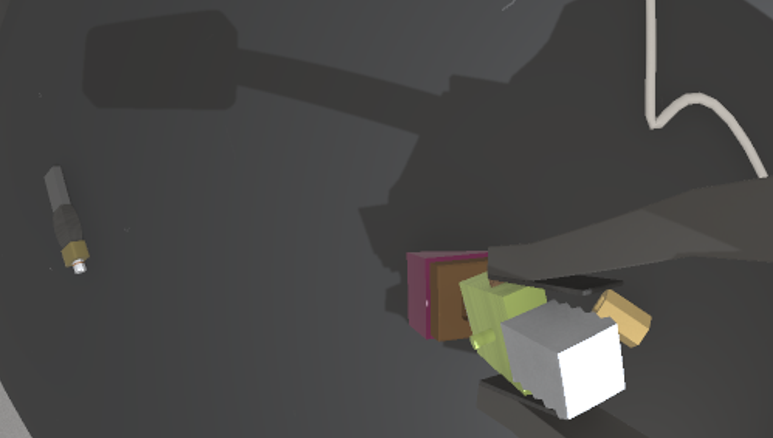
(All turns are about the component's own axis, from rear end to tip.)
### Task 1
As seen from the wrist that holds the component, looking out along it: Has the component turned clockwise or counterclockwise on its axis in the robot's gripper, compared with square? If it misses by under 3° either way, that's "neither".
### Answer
counterclockwise
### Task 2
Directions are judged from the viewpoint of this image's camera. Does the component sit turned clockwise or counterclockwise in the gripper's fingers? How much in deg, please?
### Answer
counterclockwise, 18°
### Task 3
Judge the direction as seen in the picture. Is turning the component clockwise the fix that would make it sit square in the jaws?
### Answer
yes
